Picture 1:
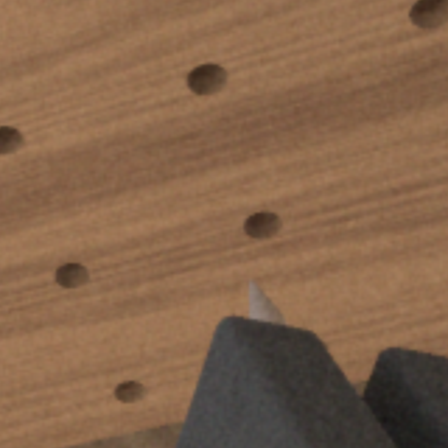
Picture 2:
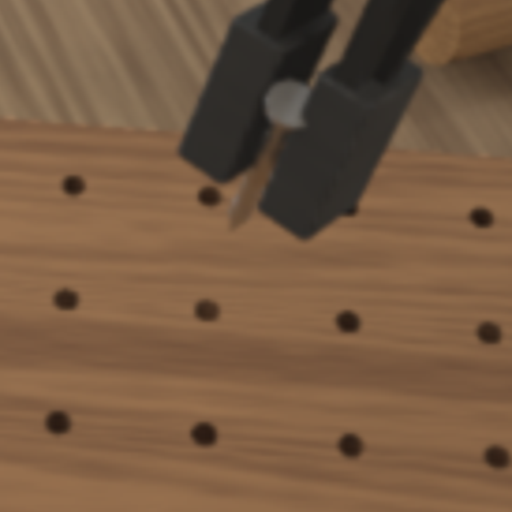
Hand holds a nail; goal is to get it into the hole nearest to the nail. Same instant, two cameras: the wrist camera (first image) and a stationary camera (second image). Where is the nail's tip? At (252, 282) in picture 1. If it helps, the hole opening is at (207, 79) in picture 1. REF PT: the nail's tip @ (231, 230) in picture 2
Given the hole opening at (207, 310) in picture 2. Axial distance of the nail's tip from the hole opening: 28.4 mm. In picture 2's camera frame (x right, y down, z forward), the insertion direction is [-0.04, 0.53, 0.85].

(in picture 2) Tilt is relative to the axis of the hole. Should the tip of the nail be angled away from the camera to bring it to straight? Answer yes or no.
no
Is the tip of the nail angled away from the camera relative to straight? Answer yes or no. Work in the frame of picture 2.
yes
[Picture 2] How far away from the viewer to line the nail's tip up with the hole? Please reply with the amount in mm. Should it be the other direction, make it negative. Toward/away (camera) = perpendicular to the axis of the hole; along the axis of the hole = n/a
3.2
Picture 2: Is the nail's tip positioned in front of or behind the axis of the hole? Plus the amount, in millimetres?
3.2 mm in front
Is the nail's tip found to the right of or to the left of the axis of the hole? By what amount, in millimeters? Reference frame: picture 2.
0.9 mm right
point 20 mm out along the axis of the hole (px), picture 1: (228, 202)
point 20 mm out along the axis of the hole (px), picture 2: (222, 243)
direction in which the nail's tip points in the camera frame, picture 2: [-0.14, 0.44, 0.89]
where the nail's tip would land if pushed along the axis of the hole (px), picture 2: (209, 327)
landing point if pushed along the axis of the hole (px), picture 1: (218, 100)
